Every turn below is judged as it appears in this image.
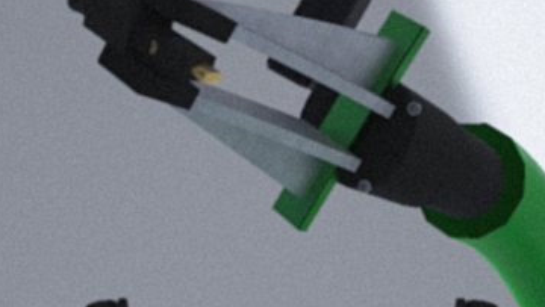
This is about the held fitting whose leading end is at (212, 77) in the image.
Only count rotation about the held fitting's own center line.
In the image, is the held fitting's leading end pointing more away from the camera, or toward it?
Toward

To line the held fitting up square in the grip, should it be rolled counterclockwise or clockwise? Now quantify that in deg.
Clockwise, 18.1°
